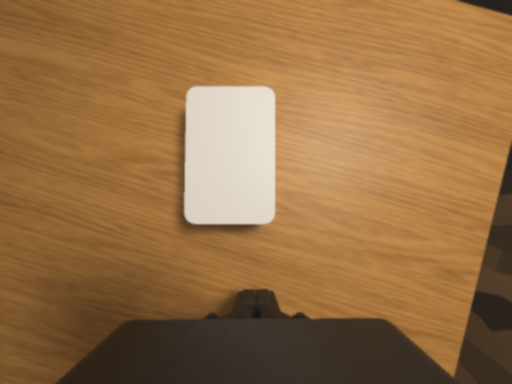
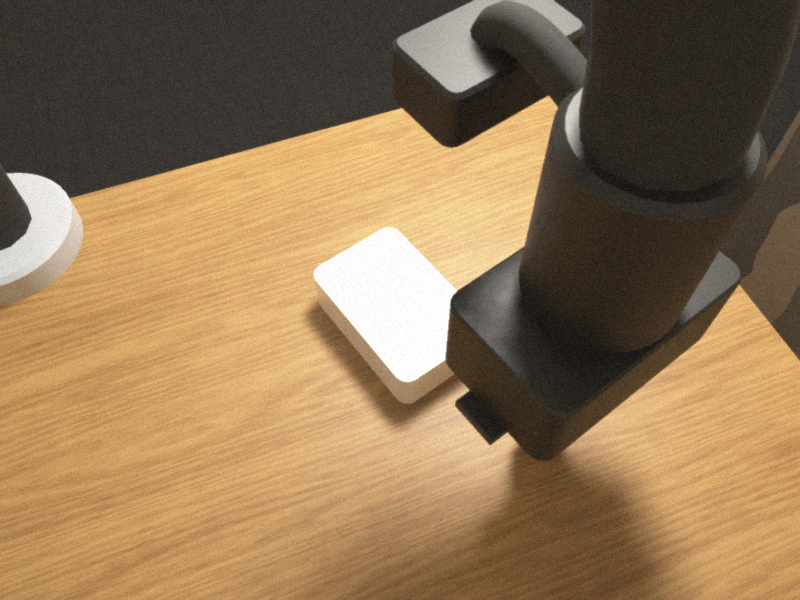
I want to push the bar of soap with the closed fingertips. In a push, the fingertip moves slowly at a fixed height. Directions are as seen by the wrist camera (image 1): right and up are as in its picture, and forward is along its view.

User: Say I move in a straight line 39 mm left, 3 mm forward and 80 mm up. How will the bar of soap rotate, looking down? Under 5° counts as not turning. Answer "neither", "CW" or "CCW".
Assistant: CW
